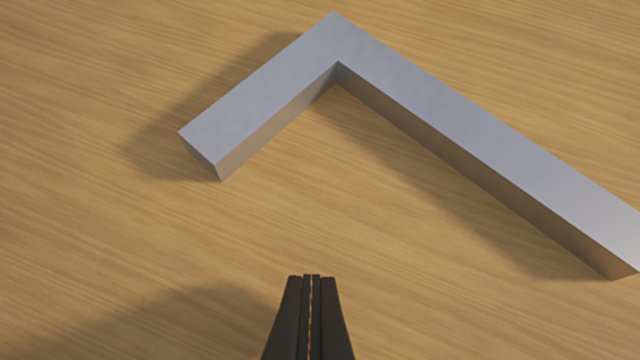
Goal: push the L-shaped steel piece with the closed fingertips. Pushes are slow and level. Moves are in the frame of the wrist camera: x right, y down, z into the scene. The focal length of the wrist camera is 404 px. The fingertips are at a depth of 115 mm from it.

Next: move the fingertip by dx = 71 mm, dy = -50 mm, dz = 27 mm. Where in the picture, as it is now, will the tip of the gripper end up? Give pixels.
[514, 136]

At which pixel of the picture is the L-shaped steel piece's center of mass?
[396, 123]

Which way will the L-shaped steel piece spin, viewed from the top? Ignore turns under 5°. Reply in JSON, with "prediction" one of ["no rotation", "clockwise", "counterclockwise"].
{"prediction": "counterclockwise"}
